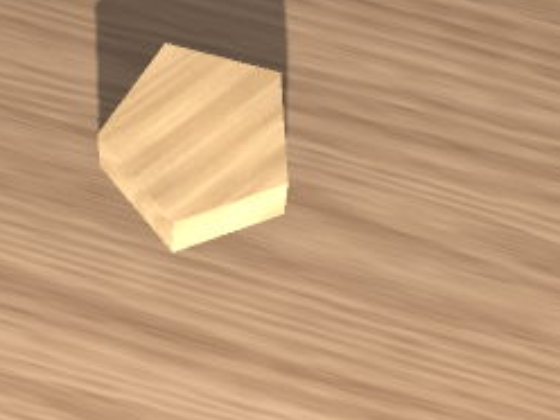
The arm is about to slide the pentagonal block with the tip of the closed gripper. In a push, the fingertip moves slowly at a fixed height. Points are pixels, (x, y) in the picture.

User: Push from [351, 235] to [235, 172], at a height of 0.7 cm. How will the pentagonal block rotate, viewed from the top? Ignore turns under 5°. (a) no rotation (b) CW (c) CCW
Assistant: a

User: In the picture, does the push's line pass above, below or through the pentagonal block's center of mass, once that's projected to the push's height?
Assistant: Through it

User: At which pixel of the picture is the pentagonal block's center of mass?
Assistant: [200, 146]

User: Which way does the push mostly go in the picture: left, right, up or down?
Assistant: left
